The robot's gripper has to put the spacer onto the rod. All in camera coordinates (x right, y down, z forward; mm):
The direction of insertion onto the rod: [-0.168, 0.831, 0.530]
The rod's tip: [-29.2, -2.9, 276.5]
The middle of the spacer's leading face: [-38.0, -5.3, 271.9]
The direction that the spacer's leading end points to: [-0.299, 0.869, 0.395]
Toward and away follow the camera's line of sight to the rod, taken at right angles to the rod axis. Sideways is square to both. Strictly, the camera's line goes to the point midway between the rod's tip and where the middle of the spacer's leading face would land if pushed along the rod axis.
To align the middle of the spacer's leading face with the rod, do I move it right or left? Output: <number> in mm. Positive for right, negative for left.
+9
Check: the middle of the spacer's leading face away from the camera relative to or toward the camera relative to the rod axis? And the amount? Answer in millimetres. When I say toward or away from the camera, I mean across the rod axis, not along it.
Toward, 2 mm
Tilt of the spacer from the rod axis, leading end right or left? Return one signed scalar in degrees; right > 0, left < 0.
-8
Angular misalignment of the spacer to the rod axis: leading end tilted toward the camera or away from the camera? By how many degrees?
Toward, 7°
